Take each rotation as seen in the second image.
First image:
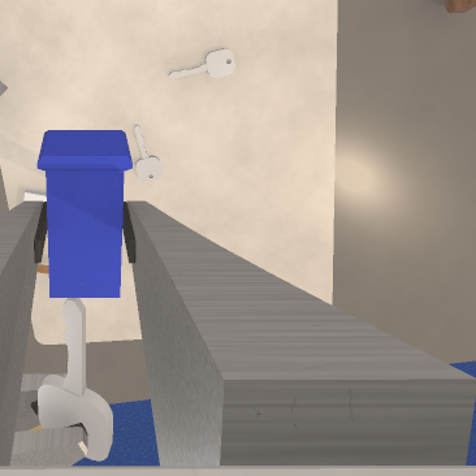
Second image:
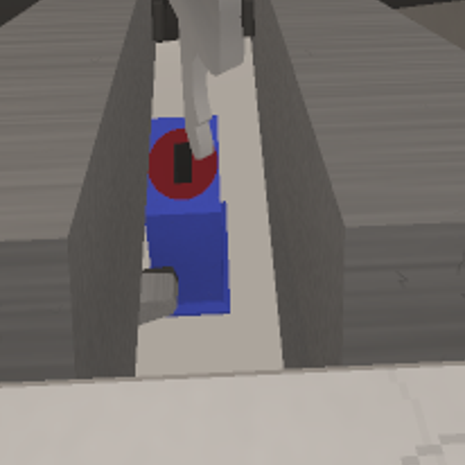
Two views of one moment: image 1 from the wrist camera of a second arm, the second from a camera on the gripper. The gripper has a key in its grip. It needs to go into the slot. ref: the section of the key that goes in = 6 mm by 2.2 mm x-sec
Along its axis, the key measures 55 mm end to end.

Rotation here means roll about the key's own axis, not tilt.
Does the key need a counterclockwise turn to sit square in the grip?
No
